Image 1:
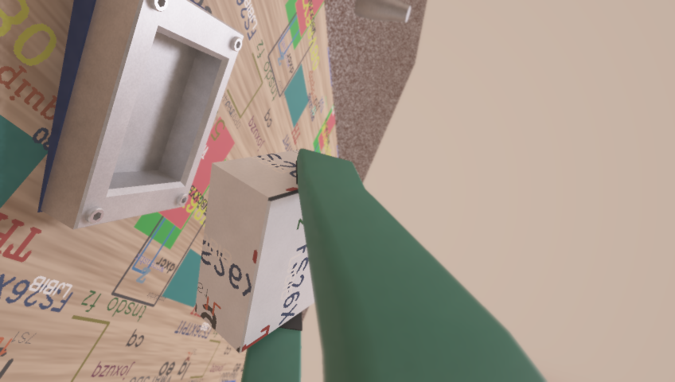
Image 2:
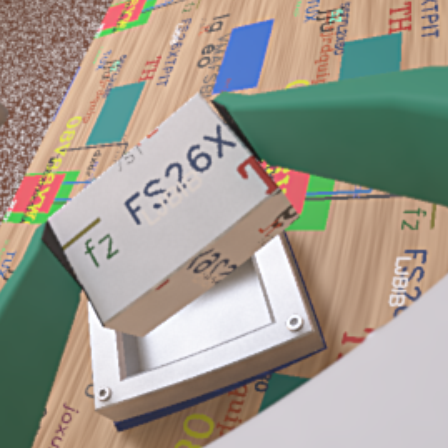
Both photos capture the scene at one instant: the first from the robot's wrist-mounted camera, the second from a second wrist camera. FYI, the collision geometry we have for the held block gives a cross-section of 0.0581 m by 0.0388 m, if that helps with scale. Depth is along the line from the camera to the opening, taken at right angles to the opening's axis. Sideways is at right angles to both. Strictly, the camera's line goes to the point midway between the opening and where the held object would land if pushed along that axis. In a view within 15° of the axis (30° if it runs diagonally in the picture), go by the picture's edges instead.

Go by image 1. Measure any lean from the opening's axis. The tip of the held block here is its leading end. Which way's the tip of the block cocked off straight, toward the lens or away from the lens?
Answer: Away

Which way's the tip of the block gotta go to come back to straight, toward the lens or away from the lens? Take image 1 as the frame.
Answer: Toward

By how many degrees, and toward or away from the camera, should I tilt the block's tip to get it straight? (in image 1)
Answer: 17 degrees, toward the camera.

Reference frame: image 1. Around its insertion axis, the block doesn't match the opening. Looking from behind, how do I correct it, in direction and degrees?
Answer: Clockwise by 14°

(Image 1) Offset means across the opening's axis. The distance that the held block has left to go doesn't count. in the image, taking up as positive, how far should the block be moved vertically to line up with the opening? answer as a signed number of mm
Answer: +23.8 mm

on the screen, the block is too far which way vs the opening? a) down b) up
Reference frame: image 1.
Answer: a

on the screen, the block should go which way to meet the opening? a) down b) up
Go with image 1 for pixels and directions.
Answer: b
